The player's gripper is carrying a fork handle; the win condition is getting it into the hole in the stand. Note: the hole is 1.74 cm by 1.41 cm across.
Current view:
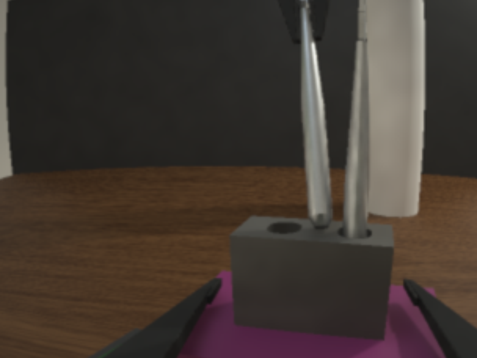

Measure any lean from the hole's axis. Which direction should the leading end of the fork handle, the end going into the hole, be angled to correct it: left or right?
left
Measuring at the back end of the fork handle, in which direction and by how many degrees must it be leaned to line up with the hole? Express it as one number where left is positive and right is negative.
-4°
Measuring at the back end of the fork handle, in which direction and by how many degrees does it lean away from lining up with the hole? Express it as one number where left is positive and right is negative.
+4°
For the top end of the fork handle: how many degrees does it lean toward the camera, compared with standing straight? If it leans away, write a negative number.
-28°
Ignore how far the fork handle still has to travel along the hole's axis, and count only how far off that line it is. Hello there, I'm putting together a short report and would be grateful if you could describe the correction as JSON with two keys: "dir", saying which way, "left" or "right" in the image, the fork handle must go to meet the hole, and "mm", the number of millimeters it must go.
{"dir": "left", "mm": 15.0}
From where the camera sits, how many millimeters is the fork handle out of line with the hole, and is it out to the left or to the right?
15.0 mm, to the right
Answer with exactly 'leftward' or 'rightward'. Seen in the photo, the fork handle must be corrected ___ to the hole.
leftward
